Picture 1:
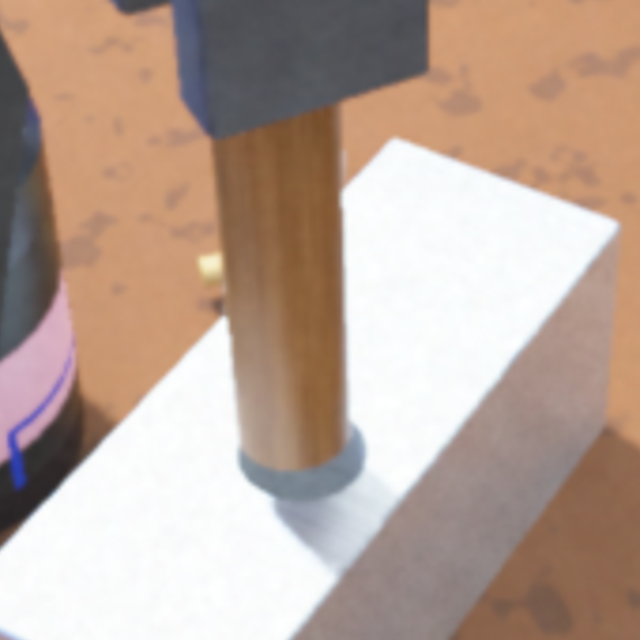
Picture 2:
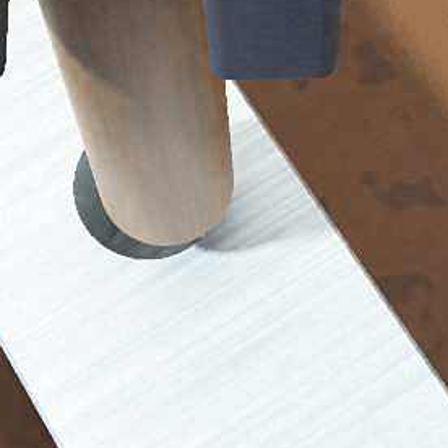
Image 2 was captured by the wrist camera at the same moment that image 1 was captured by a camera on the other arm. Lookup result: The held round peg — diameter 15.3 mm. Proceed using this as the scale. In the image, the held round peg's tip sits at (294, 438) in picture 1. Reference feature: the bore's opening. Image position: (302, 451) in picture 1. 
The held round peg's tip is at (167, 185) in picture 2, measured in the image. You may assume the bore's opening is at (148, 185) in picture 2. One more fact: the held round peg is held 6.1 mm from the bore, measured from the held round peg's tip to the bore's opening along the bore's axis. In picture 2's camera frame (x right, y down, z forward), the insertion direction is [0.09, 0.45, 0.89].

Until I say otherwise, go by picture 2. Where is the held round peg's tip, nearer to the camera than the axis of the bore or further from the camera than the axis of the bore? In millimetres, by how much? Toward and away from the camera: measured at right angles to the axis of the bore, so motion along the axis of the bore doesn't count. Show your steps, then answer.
Picture 2: tip at (167, 185), bore at (148, 185)
Picture 1: tip at (294, 438), bore at (302, 451)
Let g be the gap along the axis, d the offset away from picture 2's camera, and s the offset to the right in picture 2
s ≈ 2.1 mm
In picture 2 it looks -0.5 mm out along the axis: 0.32 g + 0.95 d - 0.02 s = -0.5
In picture 1 it looks 1.8 mm out along the axis: 0.68 g + 0.42 d - 0.6 s = 1.8
Solving: g = 6.1 mm, d = -2.5 mm
=> Nearer, 2.5 mm
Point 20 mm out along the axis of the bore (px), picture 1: (296, 344)
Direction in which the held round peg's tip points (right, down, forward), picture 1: [-0.01, 0.74, 0.67]
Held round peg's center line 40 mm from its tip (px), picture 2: (139, 46)
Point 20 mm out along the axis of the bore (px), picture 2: (134, 125)
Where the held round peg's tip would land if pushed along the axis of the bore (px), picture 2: (170, 201)
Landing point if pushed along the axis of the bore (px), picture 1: (296, 469)
